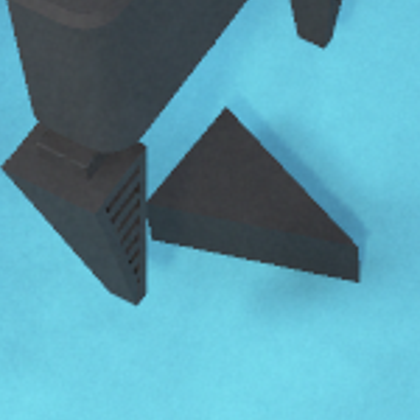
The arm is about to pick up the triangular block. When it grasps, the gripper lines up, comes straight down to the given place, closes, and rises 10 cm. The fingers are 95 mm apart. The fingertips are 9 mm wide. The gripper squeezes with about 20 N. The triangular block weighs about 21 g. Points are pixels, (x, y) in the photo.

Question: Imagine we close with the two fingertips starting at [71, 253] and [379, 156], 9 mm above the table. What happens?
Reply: It's held firmly, and lifts cleanly.
